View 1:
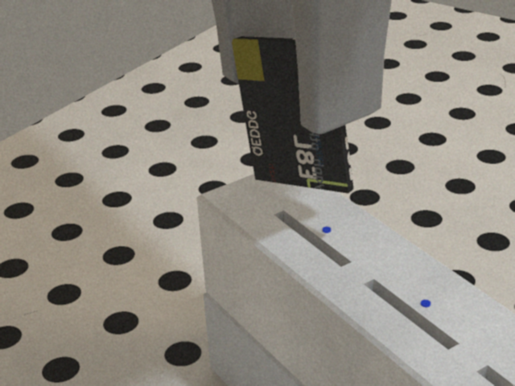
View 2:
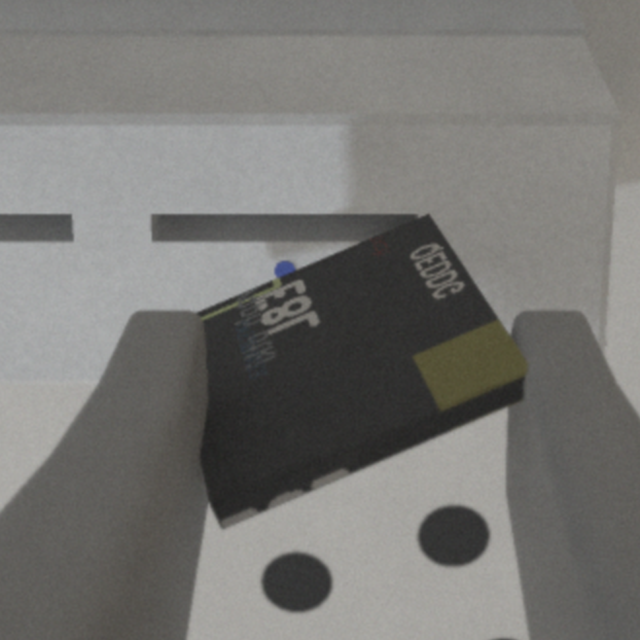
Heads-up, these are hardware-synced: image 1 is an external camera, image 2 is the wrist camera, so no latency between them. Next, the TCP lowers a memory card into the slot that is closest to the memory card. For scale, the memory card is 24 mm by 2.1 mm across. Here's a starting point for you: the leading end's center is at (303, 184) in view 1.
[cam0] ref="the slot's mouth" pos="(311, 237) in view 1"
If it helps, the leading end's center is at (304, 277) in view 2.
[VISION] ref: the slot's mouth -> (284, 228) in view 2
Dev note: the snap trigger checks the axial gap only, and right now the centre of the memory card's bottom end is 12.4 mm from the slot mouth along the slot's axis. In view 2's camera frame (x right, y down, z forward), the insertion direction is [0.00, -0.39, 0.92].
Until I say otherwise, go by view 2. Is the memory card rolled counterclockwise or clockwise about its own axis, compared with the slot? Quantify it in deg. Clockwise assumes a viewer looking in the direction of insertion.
21° counterclockwise
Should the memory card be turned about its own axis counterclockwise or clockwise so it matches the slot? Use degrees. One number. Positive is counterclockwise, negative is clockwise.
-21
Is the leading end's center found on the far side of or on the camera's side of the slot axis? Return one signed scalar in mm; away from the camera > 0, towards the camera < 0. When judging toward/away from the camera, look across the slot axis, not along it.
0
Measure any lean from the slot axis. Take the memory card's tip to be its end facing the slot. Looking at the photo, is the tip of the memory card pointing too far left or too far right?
It's pointing too far left.
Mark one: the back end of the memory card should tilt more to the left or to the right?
left
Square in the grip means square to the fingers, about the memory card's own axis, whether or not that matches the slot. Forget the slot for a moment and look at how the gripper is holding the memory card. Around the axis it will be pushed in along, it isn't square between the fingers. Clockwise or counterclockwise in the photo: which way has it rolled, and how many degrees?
counterclockwise, 21 degrees
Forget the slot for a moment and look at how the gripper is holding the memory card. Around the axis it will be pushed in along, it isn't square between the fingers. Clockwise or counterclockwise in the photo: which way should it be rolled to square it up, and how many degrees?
clockwise, 21 degrees
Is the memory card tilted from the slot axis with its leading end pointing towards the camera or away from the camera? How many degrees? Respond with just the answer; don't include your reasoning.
1° away
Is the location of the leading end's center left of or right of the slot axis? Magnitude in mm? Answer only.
2 mm right
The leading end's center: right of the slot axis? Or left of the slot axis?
right
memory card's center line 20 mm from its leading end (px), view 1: (289, 96)
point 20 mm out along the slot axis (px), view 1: (309, 158)
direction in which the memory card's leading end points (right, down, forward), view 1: [0.15, 0.91, 0.39]
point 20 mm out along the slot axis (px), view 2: (274, 315)
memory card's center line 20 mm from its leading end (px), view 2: (345, 376)
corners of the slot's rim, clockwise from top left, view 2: (150, 213), (417, 213), (417, 242), (151, 242)
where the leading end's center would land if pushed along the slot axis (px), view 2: (308, 226)
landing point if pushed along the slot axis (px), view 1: (304, 233)
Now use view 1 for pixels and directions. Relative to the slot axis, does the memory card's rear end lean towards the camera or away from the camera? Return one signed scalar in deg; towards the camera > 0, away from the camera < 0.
-9
